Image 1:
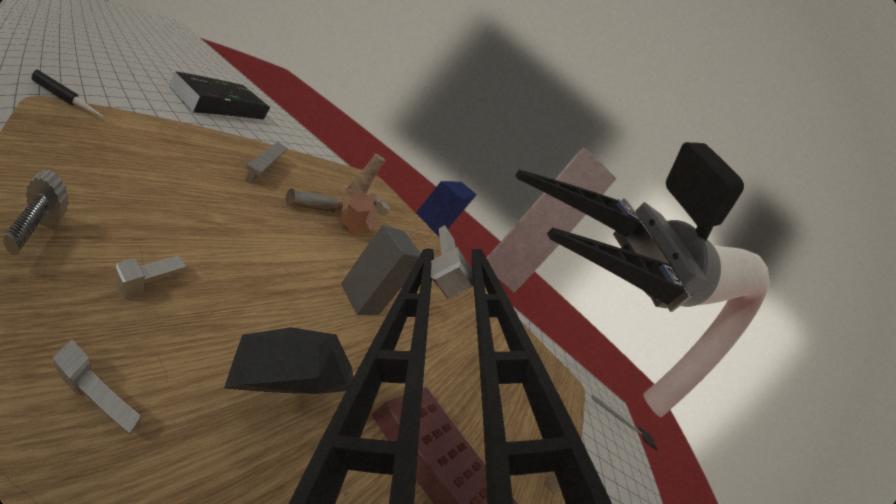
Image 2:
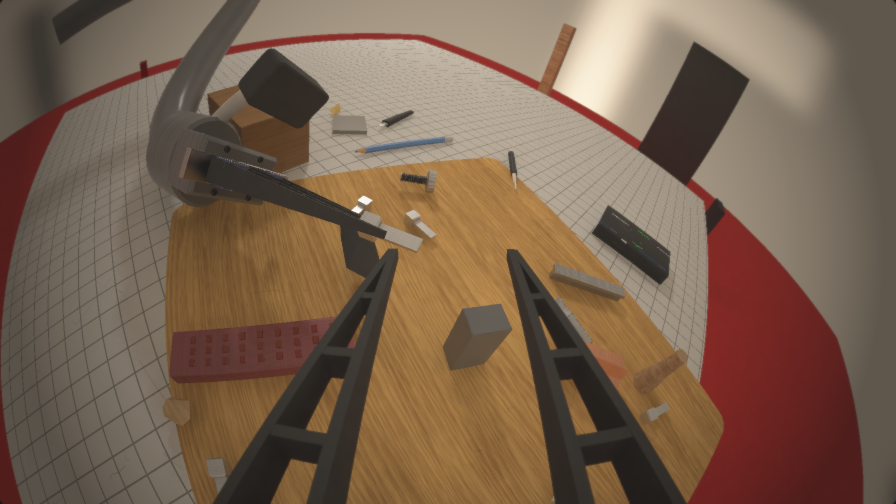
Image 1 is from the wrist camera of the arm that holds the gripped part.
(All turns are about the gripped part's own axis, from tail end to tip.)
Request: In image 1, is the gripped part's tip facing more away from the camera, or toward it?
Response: away
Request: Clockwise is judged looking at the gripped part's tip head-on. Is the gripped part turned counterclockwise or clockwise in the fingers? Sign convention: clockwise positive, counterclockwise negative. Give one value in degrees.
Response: 30
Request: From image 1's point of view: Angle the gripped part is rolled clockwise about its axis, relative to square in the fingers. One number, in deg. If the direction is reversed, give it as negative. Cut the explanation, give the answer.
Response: -30
